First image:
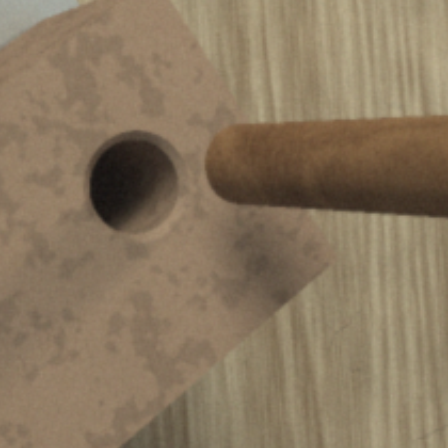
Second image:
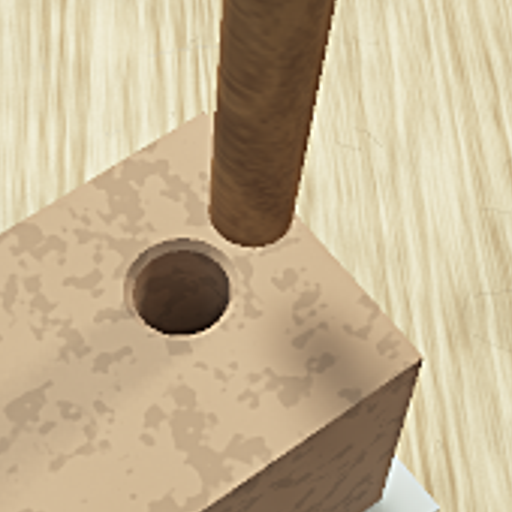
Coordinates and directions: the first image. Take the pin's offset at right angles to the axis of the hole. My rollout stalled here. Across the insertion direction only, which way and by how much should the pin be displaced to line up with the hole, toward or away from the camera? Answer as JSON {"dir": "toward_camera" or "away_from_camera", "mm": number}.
{"dir": "toward_camera", "mm": 10.2}
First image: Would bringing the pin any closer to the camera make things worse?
No
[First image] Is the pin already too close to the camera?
No
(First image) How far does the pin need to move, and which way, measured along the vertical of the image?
3.6 mm toward the bottom
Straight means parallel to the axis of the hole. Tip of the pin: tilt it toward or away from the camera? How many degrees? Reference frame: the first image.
Away, 5°
